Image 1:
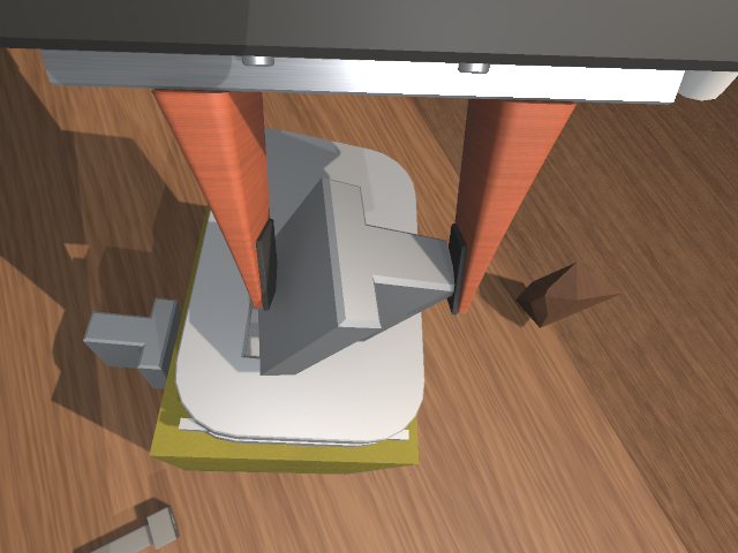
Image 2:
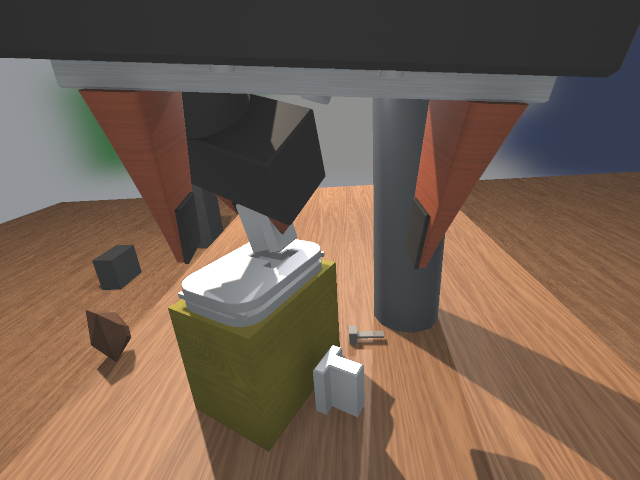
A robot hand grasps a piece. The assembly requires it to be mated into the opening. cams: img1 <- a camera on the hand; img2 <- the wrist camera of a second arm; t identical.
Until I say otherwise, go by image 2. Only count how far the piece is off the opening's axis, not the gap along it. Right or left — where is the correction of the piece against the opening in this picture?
Left
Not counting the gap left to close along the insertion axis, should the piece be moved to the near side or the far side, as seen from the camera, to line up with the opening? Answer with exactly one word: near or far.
near
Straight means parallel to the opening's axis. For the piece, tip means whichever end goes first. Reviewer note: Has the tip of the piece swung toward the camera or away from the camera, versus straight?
The tip has swung 10° toward the camera.
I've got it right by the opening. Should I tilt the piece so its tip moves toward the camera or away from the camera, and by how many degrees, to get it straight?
Tip away from the camera, 10°
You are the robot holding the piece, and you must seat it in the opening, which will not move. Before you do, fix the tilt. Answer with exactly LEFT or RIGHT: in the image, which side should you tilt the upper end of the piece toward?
RIGHT
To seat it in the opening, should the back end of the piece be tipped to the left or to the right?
right
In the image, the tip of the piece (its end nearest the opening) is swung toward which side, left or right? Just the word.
right
